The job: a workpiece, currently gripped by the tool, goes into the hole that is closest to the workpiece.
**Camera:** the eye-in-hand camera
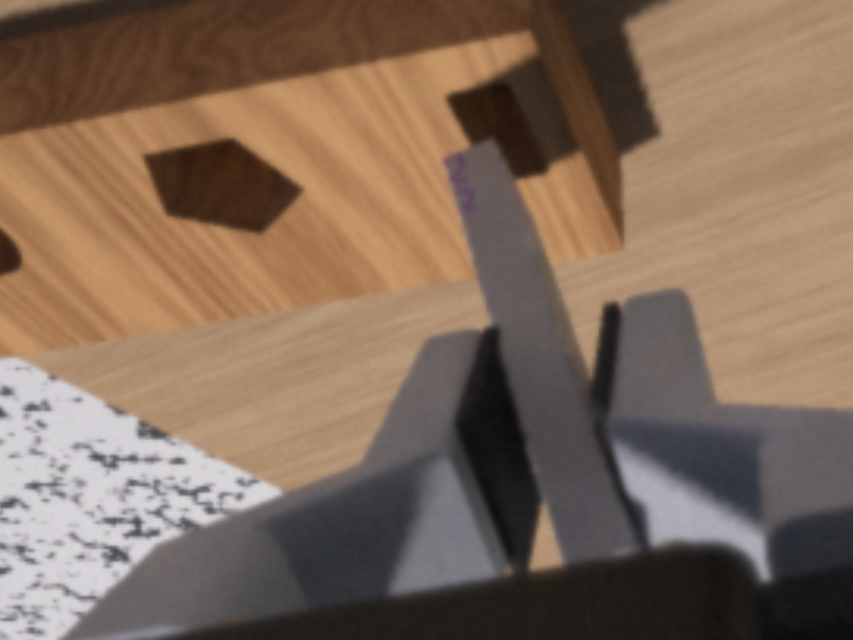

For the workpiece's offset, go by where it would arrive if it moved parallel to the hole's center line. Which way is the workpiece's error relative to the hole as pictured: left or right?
Left
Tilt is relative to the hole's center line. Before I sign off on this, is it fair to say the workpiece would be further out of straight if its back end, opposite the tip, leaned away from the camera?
No
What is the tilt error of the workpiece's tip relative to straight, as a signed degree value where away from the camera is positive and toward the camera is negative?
+8.9°
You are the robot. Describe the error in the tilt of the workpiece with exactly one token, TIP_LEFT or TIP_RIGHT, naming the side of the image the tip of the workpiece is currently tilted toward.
TIP_LEFT
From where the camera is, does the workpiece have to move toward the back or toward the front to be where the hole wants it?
front
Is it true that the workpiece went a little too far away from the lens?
Yes
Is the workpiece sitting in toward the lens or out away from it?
out
